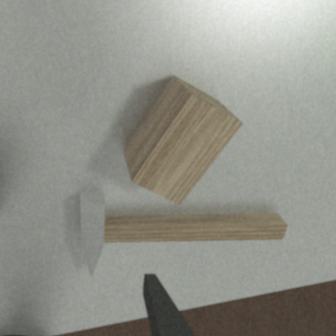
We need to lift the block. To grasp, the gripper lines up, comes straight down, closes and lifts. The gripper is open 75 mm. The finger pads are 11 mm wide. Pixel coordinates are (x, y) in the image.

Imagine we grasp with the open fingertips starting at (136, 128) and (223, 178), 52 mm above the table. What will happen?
The fingers miss it, and close on air.
